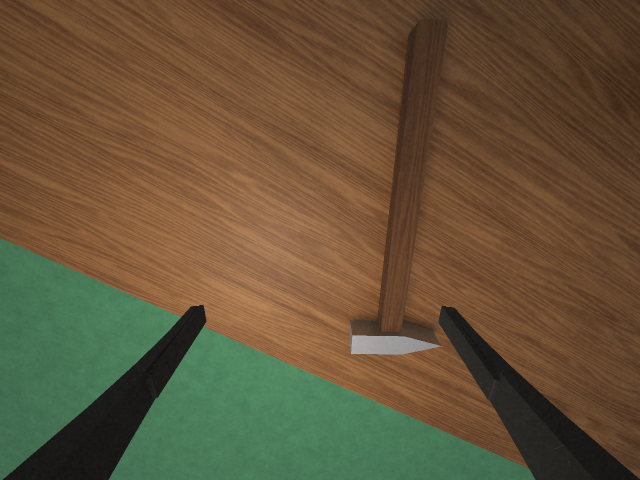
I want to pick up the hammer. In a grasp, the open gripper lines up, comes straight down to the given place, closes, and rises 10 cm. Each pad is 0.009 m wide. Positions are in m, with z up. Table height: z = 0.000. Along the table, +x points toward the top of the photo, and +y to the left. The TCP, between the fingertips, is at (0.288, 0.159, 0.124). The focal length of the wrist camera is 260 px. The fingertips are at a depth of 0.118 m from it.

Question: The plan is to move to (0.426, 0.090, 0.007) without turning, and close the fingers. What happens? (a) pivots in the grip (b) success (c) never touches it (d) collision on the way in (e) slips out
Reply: a

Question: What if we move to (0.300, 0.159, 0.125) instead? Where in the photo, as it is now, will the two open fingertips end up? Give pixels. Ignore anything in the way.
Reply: (200, 290) and (444, 291)

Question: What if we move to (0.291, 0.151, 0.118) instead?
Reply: (227, 298) and (453, 299)

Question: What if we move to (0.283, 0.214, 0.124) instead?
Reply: (88, 320) and (317, 321)

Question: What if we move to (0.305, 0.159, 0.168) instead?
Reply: (129, 356) and (517, 359)

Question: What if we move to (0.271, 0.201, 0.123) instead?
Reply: (127, 340) and (346, 341)

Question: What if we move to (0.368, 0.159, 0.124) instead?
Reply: (169, 119) and (477, 118)

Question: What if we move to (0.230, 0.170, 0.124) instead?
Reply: (202, 402) and (401, 404)

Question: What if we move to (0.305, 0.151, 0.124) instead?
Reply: (218, 280) and (465, 281)
